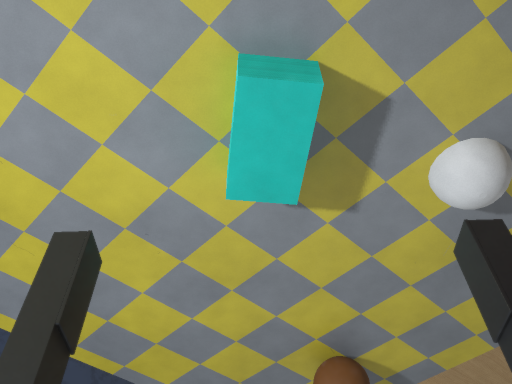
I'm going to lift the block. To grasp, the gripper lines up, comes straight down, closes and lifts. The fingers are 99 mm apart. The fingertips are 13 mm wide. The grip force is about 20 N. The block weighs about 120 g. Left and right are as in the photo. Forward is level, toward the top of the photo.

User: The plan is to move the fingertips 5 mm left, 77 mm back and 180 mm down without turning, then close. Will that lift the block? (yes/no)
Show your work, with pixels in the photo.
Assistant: Open fingertips: (177, 128) and (327, 124)
Their height above the table: 5 mm
Way in: clear.
The fingers overlap it by 25 mm from their tips.
Width at the pads: 49 mm
Once gripped, the pads press on it about 5° from head-on.
Weight: about 120 g
Center of mass: (269, 133), 1 mm horizontally from the middle of where it's gripped
The pads can hold that.
Answer: yes

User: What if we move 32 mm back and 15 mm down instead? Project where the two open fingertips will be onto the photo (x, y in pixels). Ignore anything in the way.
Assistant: (127, 280) and (418, 272)

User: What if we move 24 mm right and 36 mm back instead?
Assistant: (195, 323) and (502, 314)
